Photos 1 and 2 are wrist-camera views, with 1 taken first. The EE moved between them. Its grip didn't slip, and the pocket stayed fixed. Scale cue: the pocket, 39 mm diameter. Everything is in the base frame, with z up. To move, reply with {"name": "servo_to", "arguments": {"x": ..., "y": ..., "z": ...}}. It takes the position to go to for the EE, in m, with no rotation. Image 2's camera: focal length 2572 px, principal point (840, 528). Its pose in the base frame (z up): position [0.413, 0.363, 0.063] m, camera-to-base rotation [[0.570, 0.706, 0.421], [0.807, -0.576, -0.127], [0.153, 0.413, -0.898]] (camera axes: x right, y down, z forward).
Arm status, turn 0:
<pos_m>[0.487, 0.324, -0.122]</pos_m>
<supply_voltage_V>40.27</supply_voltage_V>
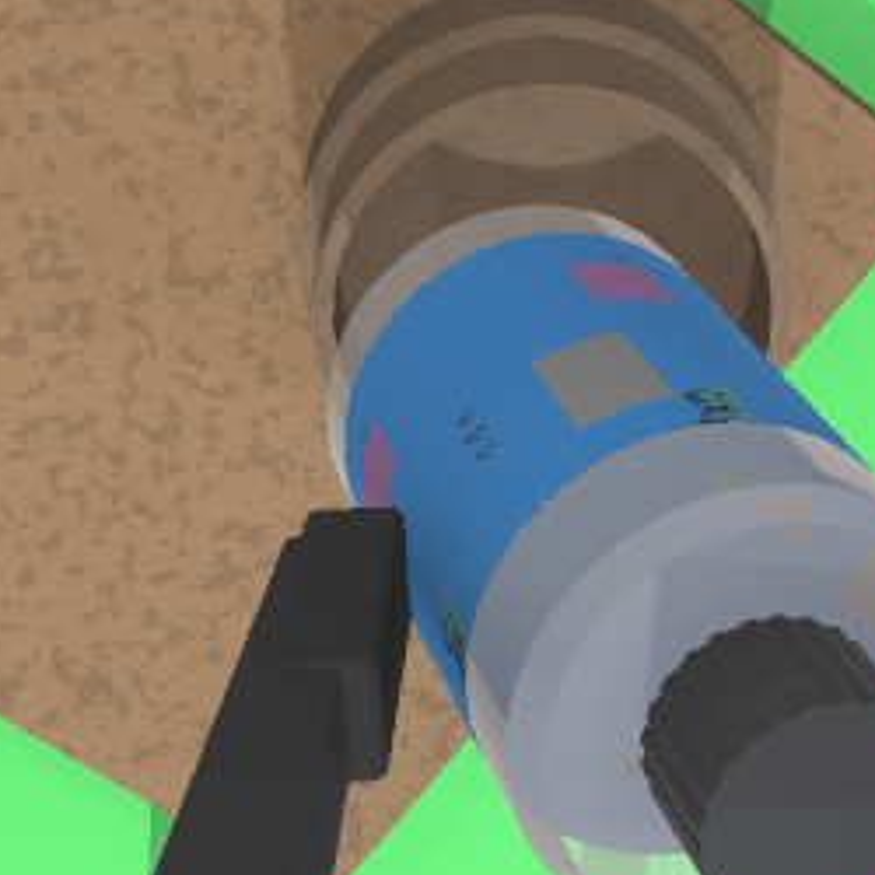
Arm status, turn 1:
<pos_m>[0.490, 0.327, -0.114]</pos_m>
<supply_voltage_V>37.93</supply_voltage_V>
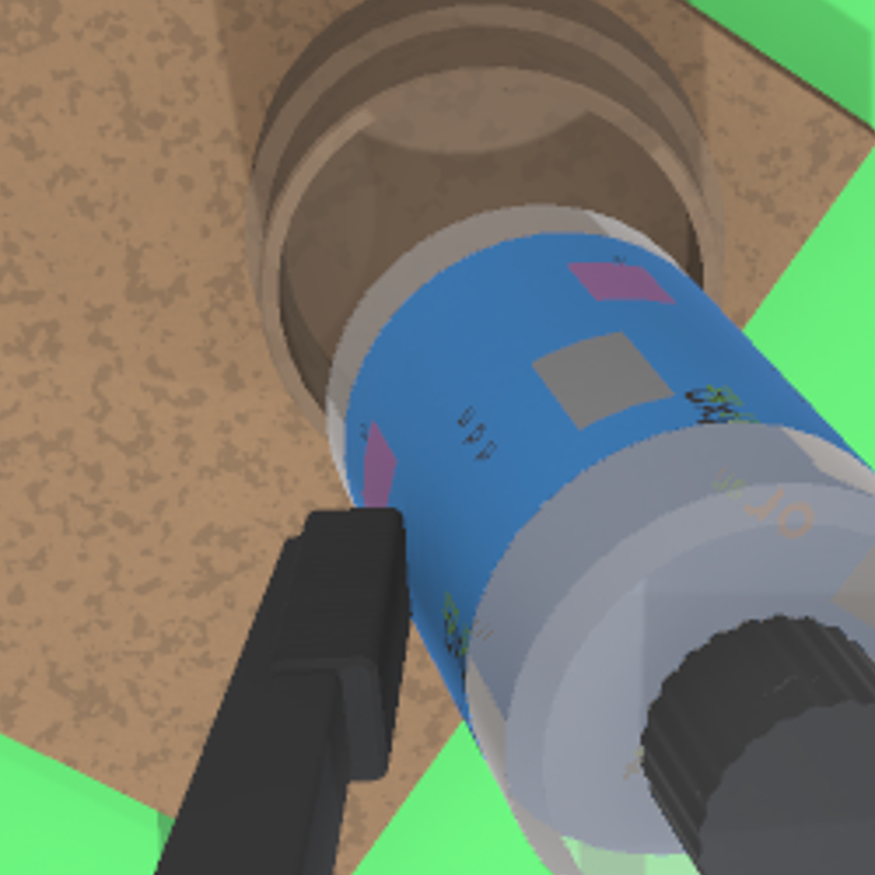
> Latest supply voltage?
37.93 V
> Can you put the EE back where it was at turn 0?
{"name": "servo_to", "arguments": {"x": 0.487, "y": 0.324, "z": -0.122}}
